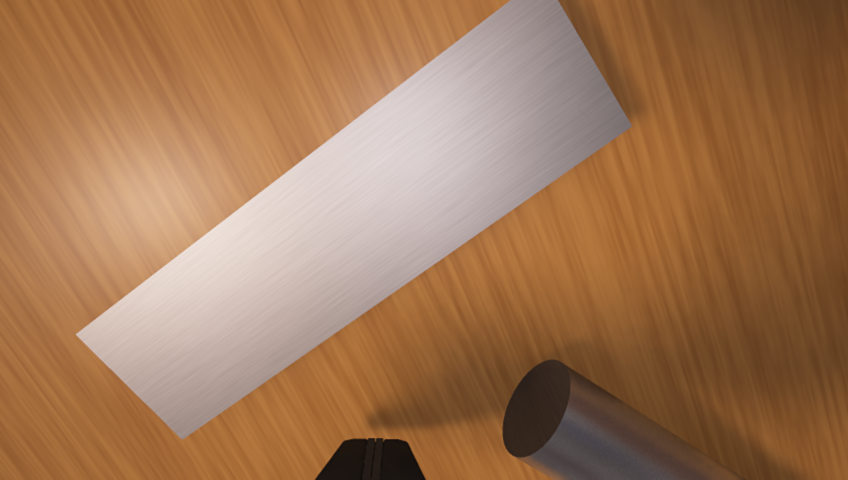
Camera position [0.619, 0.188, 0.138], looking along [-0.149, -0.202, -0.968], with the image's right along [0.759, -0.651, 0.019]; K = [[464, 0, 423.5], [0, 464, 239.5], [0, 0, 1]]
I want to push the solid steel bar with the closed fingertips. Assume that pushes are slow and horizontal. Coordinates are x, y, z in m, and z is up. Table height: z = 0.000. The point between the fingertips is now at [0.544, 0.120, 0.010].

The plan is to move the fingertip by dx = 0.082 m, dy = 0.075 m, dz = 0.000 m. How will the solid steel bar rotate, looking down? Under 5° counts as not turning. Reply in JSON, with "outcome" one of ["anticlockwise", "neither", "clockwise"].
{"outcome": "anticlockwise"}

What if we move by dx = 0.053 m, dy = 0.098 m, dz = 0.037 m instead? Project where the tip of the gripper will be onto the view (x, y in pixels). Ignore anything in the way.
[217, 77]

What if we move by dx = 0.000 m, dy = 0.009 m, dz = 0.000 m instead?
[357, 427]

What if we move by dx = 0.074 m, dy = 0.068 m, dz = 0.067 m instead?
[403, 133]
